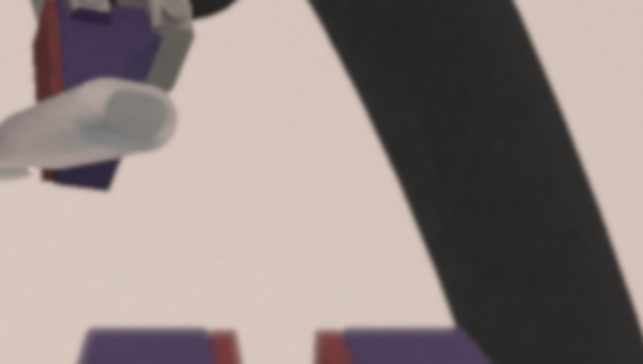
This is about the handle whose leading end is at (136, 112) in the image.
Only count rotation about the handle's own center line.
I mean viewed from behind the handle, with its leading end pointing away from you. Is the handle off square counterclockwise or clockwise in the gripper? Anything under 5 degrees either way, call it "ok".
ok
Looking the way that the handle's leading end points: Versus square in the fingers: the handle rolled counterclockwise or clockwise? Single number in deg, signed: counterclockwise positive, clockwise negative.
2
